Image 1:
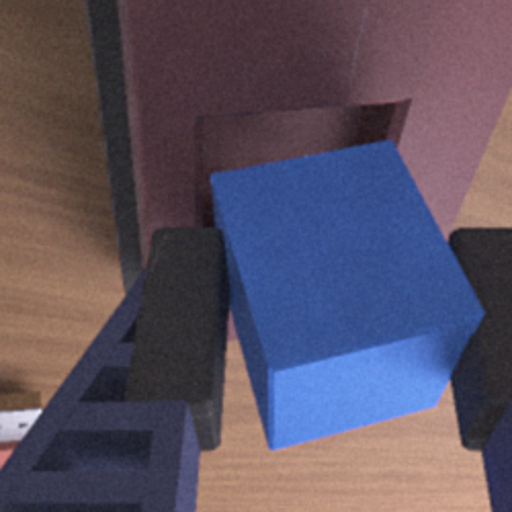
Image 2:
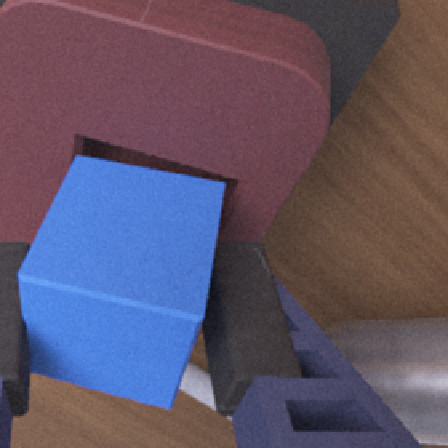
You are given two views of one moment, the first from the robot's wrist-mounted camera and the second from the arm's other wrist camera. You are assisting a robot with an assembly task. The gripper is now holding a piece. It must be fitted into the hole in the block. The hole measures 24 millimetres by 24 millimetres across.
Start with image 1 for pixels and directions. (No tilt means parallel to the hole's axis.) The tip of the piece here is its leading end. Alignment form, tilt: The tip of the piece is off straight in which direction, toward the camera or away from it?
The tip is off straight by 4.6° toward the camera.
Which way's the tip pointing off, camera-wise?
Toward the camera.
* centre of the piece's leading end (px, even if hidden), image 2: (141,222)
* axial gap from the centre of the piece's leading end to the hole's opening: 2 mm
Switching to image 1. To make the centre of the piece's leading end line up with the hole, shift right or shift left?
right
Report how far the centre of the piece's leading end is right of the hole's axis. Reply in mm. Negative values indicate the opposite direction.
-1
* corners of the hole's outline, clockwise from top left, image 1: (205,124), (400,107), (362,245), (203,269)
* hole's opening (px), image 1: (295,194)
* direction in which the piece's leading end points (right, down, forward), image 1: [-0.28, -0.80, 0.53]
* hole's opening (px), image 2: (142,218)
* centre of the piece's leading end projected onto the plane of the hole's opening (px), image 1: (293,202)
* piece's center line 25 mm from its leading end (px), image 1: (364,386)
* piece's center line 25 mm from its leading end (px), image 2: (103,346)
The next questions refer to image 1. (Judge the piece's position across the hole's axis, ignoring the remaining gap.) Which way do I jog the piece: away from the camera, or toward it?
toward
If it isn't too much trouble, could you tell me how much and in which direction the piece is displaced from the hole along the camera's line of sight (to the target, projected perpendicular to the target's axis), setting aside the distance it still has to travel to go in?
1 mm away from the camera
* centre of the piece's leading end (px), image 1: (298,215)
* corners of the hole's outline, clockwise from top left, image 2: (81,141), (238,186), (191,279), (67,242)
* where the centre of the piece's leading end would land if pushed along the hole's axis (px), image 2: (144,212)
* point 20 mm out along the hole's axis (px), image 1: (348,312)
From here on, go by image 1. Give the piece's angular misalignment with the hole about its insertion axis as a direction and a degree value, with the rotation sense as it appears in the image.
anticlockwise 6.5 deg
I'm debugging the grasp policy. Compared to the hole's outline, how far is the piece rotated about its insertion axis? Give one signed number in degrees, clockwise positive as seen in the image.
-6.5°
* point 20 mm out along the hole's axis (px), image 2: (112,314)
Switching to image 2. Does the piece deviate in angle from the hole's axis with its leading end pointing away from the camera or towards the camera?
away
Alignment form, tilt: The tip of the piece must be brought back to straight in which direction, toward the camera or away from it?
The tip must be brought back 5.1° toward the camera.
